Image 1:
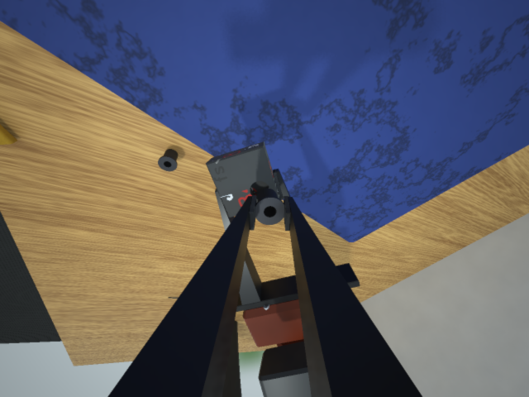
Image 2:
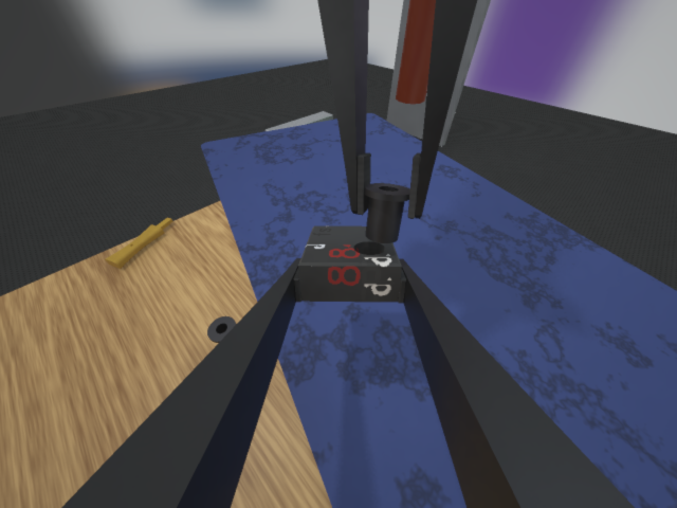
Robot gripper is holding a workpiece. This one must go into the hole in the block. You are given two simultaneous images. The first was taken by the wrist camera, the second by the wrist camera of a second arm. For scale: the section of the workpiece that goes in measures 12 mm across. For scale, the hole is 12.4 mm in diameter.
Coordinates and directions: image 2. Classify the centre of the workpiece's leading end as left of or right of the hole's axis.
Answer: Right

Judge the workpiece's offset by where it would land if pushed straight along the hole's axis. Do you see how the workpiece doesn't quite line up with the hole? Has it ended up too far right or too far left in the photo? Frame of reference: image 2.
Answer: It's ended up too far right.

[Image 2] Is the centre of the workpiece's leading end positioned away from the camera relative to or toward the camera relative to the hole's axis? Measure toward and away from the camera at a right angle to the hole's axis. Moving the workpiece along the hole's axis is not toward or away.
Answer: Toward

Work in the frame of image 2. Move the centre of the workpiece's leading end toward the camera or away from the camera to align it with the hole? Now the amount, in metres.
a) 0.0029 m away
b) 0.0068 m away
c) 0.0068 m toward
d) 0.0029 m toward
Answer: a
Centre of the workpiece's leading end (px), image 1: (267, 197)
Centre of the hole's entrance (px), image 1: (259, 190)
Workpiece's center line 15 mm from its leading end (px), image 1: (269, 209)
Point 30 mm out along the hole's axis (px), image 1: (257, 214)
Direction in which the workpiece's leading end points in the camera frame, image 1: [-0.08, -0.41, 0.91]
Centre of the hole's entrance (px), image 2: (369, 247)
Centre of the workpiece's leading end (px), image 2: (381, 236)
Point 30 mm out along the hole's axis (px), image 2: (372, 168)
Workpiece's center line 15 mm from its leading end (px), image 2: (387, 196)
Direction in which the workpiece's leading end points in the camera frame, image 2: [-0.07, 0.89, 0.46]
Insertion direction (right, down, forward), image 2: [0.01, 0.90, 0.43]
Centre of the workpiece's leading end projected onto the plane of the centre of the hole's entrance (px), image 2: (380, 251)
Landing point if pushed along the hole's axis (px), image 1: (267, 193)
